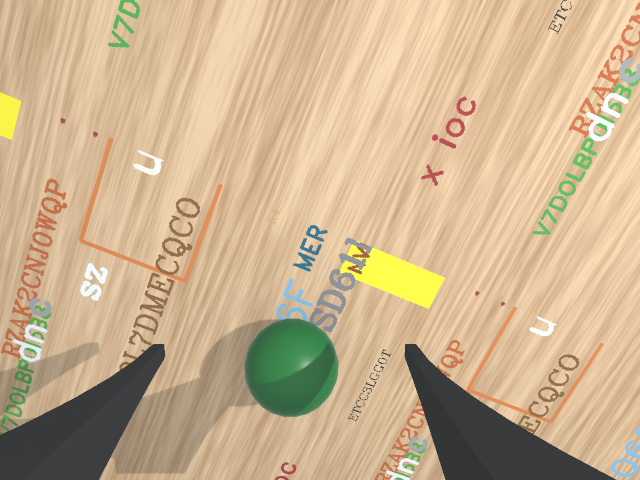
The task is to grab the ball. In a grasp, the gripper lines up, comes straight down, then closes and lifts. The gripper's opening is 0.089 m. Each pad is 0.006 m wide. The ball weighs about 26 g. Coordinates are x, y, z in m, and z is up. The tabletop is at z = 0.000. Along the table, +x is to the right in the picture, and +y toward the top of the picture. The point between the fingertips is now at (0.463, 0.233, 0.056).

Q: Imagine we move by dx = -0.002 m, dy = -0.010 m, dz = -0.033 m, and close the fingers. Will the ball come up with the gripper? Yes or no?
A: No

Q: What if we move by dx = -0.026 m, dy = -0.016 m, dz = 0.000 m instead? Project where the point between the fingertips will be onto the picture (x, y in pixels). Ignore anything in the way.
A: (218, 387)

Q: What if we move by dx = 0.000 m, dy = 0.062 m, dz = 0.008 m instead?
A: (279, 184)

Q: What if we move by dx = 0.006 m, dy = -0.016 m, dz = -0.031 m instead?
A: (304, 346)

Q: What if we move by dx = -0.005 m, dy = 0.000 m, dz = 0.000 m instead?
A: (273, 349)

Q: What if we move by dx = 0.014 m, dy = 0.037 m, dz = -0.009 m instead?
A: (322, 247)

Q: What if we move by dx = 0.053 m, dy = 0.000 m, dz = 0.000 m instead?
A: (427, 348)

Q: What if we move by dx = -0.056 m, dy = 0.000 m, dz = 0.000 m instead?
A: (132, 351)

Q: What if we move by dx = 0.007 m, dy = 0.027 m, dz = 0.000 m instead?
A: (302, 280)
